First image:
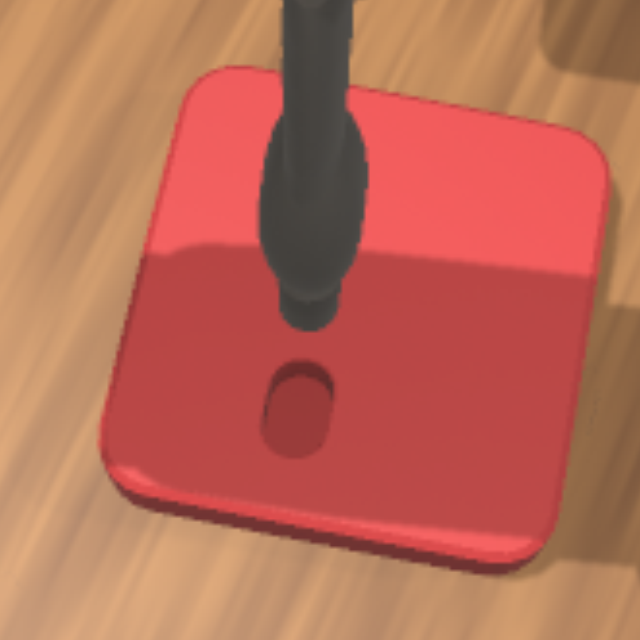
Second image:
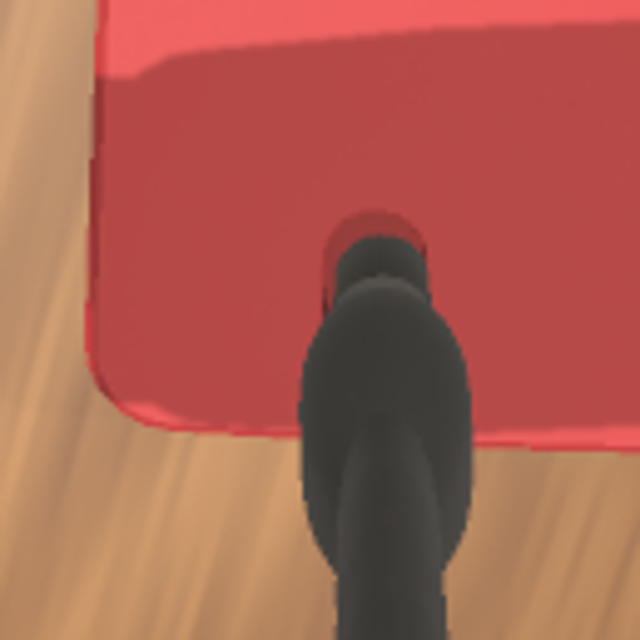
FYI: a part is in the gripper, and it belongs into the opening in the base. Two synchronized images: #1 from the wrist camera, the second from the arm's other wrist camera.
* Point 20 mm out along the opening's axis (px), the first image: (297, 357)
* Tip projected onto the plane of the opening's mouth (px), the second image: (379, 209)
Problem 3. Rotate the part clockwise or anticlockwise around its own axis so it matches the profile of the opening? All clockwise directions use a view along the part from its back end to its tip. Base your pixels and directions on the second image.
Clockwise
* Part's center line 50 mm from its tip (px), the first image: (316, 79)
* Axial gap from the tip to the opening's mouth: 25.5 mm
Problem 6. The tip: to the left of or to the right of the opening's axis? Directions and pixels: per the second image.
Right
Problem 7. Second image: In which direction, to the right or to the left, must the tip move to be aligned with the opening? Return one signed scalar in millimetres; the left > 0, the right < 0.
0.7
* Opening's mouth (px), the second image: (373, 286)
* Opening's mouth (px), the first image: (297, 407)
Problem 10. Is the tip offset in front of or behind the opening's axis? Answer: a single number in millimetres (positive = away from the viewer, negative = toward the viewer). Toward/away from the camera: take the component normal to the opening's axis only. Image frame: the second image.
-6.6
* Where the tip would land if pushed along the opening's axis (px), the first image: (309, 357)
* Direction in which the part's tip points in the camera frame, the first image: [-0.09, 0.29, 0.95]
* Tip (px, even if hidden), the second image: (382, 306)
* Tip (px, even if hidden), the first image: (311, 286)
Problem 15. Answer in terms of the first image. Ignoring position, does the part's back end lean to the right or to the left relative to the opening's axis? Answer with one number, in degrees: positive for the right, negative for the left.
0
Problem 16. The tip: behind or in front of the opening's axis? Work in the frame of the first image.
Behind
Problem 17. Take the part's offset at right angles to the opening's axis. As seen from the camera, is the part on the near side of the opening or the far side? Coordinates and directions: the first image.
far
